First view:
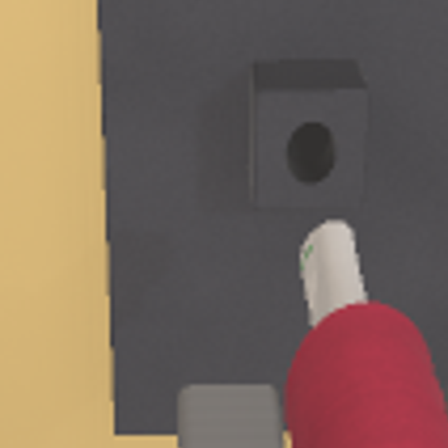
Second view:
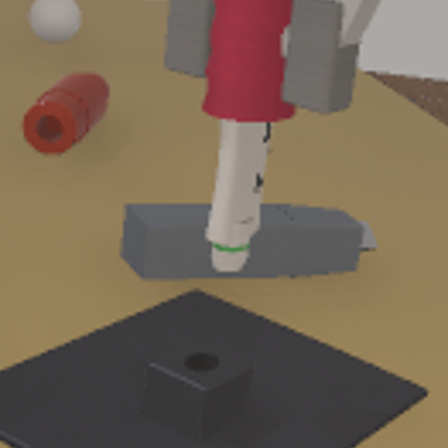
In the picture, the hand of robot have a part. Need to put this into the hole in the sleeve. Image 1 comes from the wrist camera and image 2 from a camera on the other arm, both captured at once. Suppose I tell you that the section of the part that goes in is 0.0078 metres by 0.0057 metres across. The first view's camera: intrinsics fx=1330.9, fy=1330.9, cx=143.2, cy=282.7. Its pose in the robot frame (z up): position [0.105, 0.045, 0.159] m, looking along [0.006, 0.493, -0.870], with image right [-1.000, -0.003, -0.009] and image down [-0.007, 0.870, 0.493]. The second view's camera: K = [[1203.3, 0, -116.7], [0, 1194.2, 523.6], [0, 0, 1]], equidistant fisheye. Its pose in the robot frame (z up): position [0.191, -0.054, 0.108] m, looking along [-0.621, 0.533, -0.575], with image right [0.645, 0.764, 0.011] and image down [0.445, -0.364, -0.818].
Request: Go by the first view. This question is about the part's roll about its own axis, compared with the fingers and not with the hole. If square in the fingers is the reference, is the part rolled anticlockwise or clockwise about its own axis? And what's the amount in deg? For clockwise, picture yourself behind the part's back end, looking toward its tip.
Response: 0°

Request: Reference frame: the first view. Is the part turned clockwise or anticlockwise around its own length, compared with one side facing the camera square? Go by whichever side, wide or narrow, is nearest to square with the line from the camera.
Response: Clockwise

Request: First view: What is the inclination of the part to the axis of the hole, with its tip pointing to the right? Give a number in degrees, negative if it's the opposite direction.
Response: 0

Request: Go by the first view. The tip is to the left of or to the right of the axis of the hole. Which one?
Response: Left

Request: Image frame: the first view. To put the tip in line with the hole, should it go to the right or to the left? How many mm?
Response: Right, 1.1 mm
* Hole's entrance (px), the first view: [311, 153]
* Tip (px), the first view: [324, 249]
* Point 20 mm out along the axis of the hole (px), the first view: [330, 230]
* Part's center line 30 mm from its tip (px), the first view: [361, 407]
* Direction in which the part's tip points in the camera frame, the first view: [0.01, -0.49, 0.87]
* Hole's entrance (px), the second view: [201, 362]
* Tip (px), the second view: [227, 266]
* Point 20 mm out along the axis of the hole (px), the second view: [217, 259]
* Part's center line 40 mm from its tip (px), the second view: [257, 43]
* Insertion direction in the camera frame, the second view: [-0.01, 0.82, 0.57]
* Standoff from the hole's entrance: 17.8 mm
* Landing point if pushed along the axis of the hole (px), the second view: [213, 357]
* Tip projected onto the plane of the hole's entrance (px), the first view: [308, 180]
